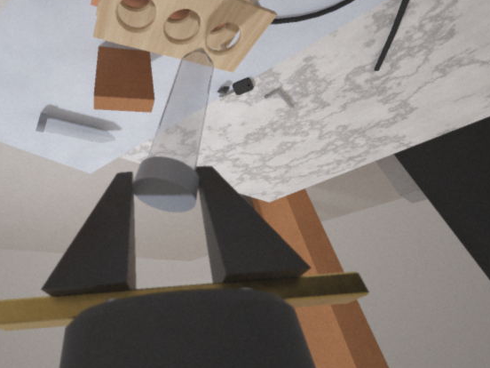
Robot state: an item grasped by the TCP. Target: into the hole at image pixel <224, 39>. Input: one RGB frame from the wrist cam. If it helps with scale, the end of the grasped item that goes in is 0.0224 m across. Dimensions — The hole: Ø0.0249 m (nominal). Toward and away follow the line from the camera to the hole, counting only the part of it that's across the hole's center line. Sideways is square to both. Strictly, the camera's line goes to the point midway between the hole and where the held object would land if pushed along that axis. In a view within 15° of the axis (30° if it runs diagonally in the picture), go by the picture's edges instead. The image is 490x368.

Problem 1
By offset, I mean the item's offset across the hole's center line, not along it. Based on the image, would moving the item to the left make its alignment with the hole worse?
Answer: Yes

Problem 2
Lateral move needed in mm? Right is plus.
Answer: 17.8 mm

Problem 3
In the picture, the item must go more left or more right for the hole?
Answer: More right

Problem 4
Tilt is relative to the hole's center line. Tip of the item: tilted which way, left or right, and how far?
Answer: 15° to the right

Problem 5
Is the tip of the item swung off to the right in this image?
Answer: Yes.

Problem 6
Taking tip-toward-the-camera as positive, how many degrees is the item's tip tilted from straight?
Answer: -13 degrees

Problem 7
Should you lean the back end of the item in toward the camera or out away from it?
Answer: away

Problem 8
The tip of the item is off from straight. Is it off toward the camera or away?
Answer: away
